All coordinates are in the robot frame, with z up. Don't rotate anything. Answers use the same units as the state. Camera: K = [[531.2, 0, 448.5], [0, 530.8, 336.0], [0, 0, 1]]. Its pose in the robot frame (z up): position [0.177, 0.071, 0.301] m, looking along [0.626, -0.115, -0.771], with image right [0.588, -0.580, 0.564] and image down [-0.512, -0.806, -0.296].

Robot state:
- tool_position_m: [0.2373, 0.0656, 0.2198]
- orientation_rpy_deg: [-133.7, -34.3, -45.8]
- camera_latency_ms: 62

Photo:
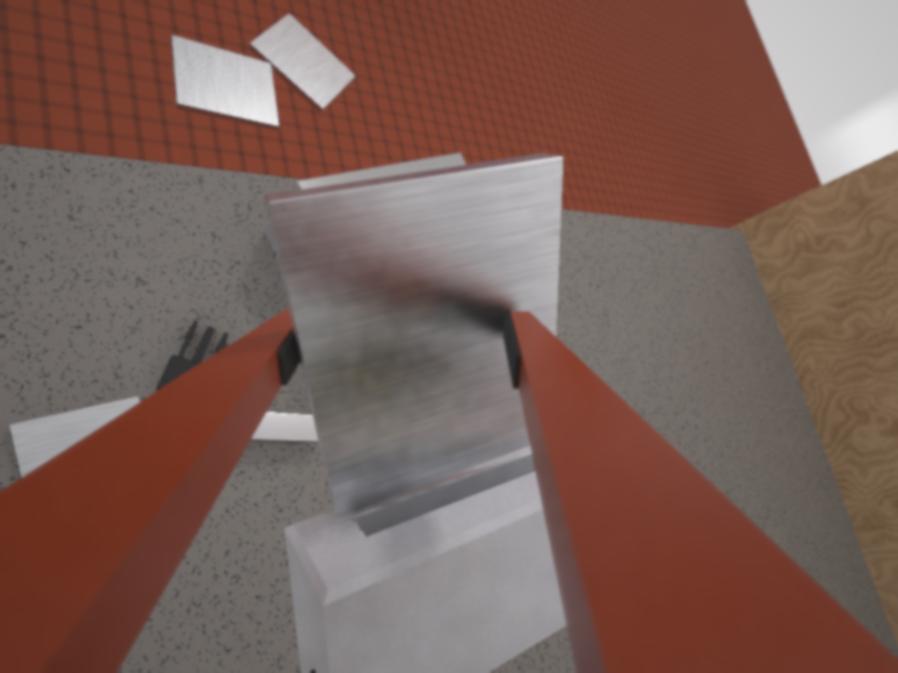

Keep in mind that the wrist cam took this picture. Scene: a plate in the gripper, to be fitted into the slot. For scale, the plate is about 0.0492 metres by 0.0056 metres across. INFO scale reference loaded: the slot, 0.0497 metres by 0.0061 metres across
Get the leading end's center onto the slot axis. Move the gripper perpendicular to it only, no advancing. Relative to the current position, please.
[0.0025, -0.0024, 0.0023]
